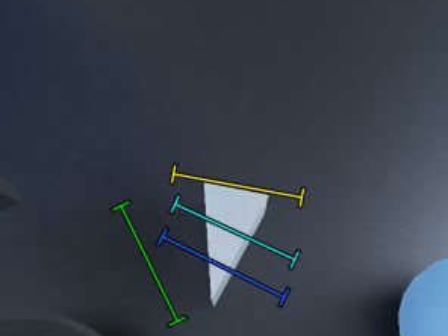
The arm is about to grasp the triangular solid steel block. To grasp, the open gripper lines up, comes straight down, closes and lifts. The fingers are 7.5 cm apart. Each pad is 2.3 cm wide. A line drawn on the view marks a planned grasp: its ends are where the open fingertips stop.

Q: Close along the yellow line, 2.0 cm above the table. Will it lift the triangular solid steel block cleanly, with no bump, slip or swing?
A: Yes.
